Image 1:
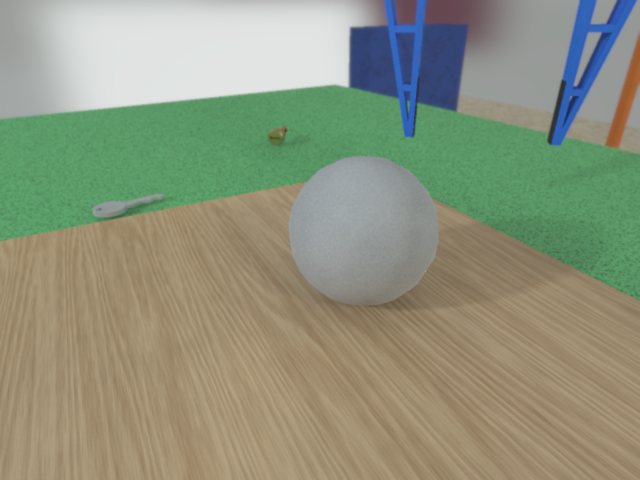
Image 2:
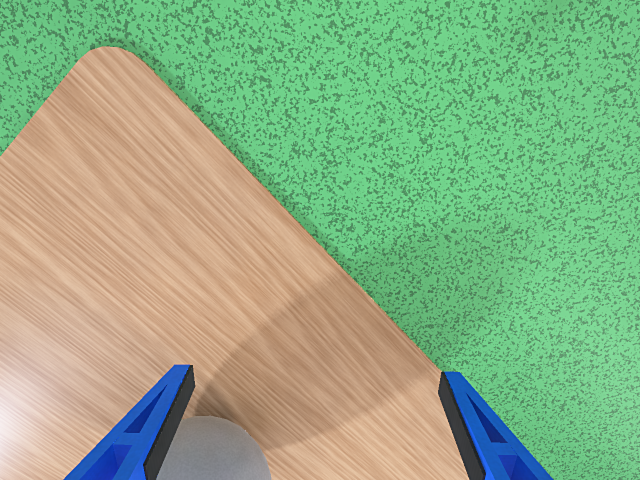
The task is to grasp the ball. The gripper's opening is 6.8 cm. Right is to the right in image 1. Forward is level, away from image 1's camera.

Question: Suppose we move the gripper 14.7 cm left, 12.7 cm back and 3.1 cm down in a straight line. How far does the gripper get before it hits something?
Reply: About 9.4 cm
